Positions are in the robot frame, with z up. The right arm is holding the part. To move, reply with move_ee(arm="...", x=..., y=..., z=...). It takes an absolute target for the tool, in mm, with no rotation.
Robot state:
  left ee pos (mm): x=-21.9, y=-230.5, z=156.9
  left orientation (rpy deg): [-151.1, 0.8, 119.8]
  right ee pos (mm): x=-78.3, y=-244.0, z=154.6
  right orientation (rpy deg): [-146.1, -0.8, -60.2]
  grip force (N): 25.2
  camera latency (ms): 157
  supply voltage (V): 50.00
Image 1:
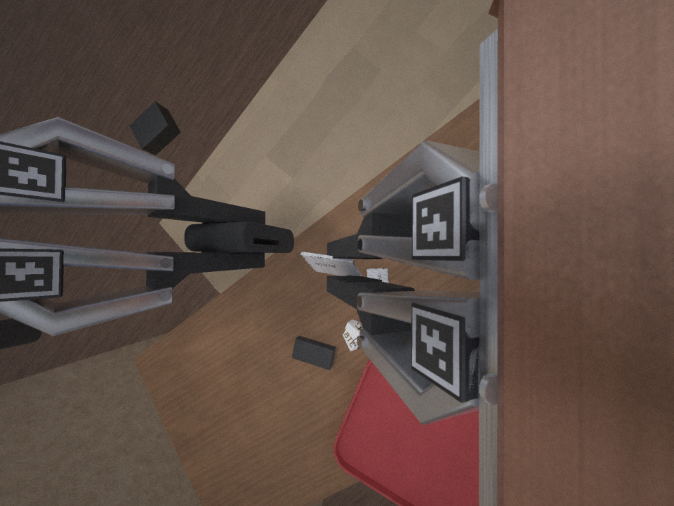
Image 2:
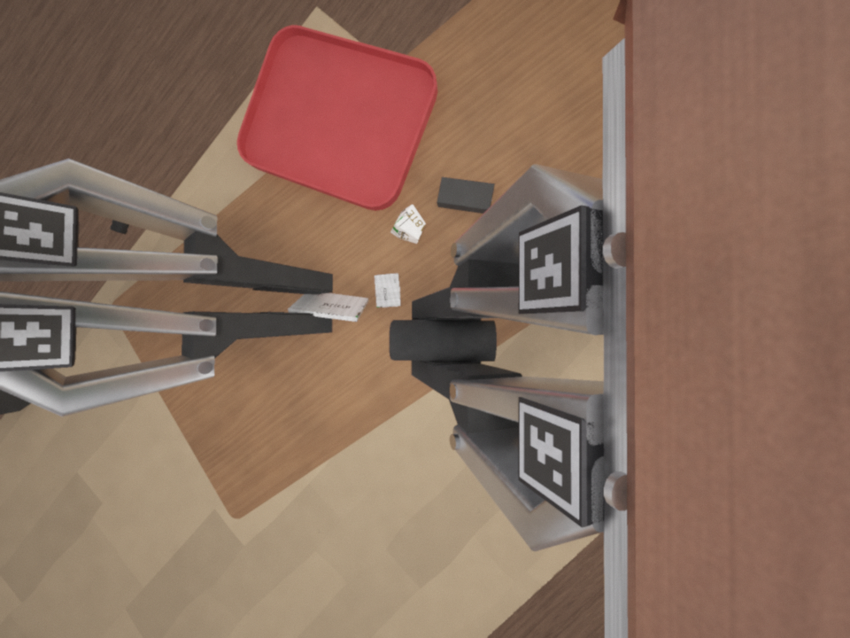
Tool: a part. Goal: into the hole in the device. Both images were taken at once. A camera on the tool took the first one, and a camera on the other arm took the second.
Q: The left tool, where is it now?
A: x=-21.9, y=-230.5, z=156.9
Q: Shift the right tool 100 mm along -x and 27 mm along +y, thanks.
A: move_ee(arm="right", x=-178.3, y=-217.0, z=154.6)
